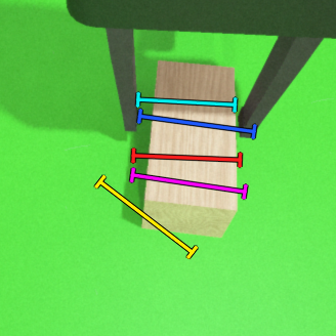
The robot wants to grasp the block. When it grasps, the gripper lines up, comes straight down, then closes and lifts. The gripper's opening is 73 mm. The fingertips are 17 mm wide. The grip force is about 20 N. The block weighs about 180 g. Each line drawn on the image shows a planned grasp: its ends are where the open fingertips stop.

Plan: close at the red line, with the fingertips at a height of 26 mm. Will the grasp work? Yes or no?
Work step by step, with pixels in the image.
Open fingertips: (133, 155) and (240, 159)
Way in: clear.
The fingers overlap it by 26 mm from their tips.
Width at the pads: 55 mm
Once gripped, the pads press on it about 5° from head-on.
Weight: about 180 g
Center of mass: (188, 146), 9 mm horizontally from the middle of where it's gripped
The pads can hold that.
Answer: Yes
